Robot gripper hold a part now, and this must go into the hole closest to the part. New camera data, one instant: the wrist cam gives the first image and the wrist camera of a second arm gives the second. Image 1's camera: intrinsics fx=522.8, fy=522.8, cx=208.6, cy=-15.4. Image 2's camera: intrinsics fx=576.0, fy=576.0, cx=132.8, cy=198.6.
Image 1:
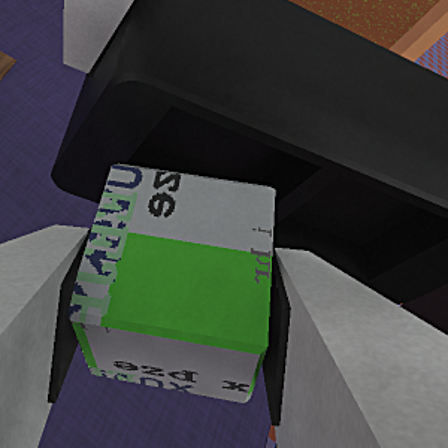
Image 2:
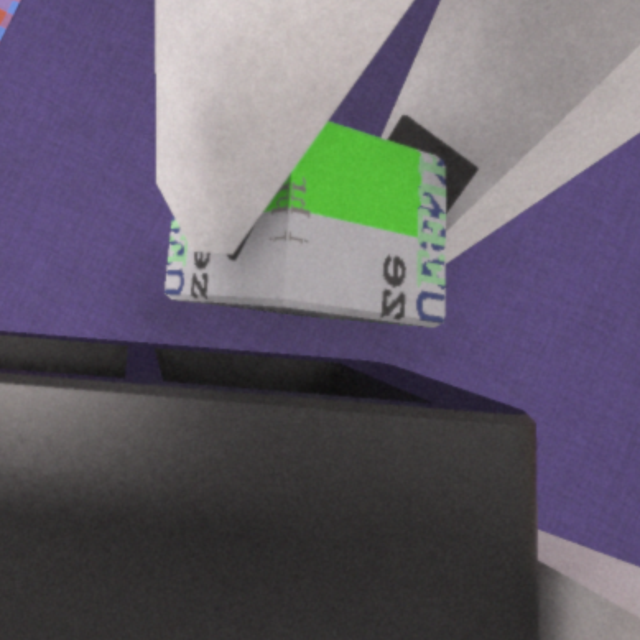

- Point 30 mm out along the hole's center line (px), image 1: (192, 344)
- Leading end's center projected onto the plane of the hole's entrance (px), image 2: (290, 373)
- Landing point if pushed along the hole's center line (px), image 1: (197, 170)
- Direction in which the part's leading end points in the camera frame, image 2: [-0.11, 0.98, -0.19]
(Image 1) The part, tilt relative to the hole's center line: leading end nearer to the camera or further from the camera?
Nearer
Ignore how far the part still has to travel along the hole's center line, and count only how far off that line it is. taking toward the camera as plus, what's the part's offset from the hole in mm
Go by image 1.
+2.1 mm
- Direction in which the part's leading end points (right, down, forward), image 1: [0.14, -0.63, 0.76]
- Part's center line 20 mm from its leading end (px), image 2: (301, 183)
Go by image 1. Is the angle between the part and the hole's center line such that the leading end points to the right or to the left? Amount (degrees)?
Right, 3.3°
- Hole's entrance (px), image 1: (208, 178)
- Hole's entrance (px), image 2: (267, 370)
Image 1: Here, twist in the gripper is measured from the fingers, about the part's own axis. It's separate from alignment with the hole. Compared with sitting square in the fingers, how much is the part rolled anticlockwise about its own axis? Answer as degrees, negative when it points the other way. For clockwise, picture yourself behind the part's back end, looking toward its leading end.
2.7
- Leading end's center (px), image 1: (192, 212)
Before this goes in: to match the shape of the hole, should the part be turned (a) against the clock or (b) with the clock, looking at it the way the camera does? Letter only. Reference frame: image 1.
b
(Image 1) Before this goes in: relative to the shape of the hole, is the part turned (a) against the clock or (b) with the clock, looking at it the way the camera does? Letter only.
a
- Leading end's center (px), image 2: (293, 312)
